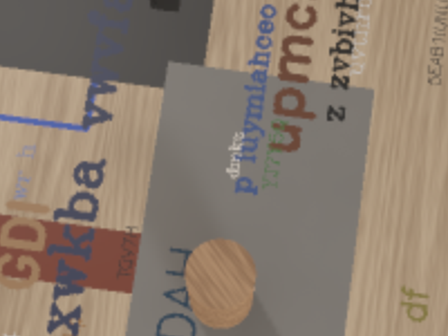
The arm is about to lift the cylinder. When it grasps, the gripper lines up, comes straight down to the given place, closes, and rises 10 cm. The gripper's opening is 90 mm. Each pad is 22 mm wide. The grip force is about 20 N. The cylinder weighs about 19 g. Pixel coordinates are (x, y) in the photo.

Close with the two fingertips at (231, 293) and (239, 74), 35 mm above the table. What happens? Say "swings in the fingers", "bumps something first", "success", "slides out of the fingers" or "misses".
bumps something first
